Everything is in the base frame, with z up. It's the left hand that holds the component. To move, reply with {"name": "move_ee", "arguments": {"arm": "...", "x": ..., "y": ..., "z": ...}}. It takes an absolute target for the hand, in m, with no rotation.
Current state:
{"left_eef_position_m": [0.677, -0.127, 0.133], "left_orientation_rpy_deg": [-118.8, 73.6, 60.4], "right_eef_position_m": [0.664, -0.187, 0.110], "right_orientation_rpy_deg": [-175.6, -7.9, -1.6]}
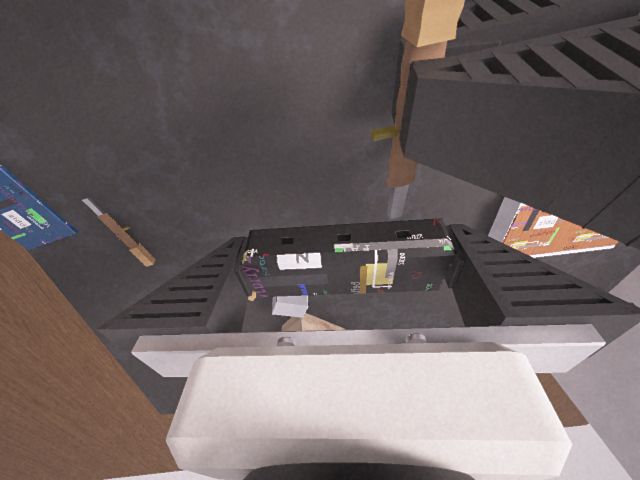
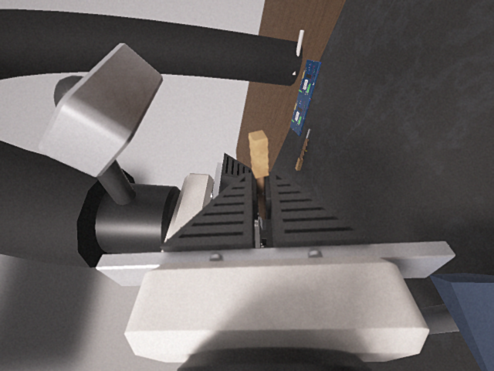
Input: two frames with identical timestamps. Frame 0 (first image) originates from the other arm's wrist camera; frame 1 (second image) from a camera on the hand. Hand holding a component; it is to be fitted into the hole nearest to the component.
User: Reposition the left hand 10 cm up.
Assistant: {"name": "move_ee", "arguments": {"arm": "left", "x": 0.677, "y": -0.127, "z": 0.233}}
